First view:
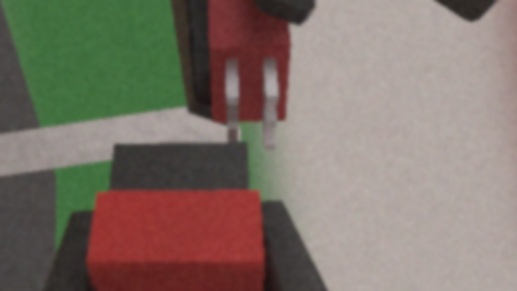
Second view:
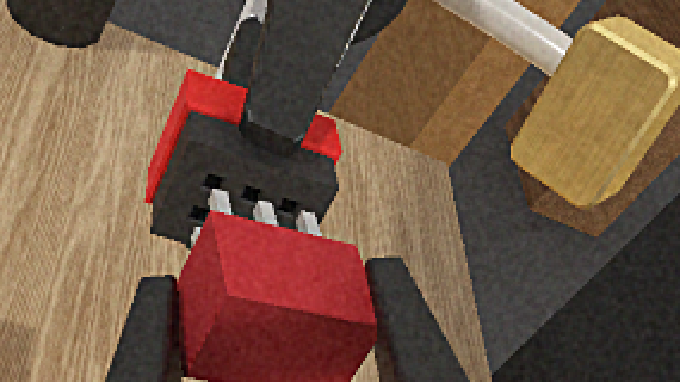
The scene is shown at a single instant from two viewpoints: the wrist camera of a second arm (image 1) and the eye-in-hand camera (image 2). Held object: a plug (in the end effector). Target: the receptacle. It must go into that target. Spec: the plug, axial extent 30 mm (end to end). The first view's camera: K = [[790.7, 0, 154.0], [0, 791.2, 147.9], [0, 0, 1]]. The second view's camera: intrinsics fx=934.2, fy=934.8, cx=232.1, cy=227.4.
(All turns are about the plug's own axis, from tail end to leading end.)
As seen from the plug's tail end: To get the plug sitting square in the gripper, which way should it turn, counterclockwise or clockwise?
Counterclockwise
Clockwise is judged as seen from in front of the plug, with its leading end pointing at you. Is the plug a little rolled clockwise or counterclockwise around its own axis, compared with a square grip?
Counterclockwise
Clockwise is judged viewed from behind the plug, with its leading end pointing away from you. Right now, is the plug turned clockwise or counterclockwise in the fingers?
Clockwise
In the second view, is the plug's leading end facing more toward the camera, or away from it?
Away
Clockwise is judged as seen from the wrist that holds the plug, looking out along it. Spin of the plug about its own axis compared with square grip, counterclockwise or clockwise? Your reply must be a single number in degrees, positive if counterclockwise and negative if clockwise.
-27.4
